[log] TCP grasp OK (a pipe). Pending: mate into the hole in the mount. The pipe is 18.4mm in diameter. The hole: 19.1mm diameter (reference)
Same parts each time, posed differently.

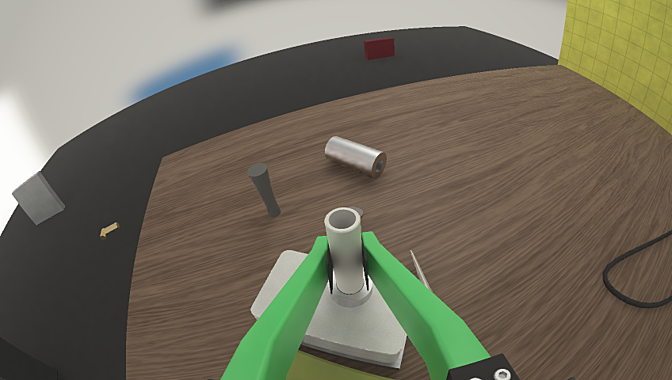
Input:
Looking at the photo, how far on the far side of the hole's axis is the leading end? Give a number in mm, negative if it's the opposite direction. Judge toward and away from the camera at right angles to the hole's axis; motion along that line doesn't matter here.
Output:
0
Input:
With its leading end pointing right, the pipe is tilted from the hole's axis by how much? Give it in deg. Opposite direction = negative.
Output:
0.0
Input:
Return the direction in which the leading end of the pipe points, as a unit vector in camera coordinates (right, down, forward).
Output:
[0.08, 0.79, 0.60]

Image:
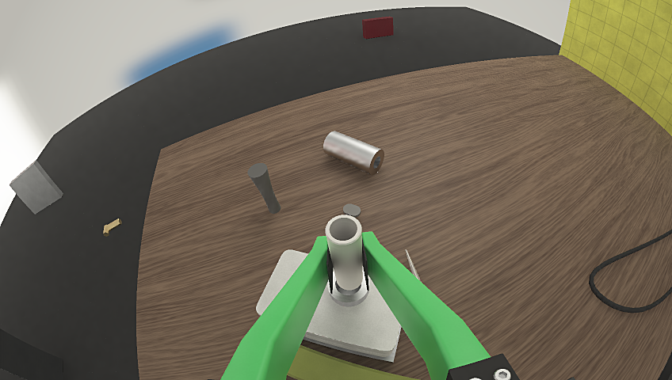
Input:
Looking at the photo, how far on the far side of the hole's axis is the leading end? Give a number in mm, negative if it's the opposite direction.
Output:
-1
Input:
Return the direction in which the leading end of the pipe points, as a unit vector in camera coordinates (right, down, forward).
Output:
[0.07, 0.69, 0.72]

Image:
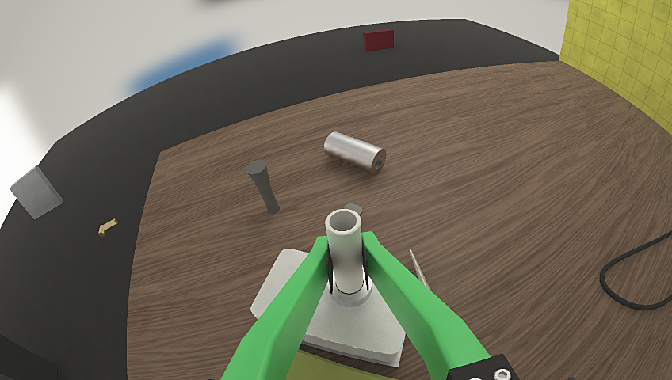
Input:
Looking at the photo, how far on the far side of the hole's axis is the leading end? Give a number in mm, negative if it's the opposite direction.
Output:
0
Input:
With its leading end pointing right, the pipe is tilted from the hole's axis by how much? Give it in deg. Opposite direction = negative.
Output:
-0.1
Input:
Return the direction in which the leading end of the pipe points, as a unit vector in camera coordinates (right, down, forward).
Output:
[0.07, 0.77, 0.63]
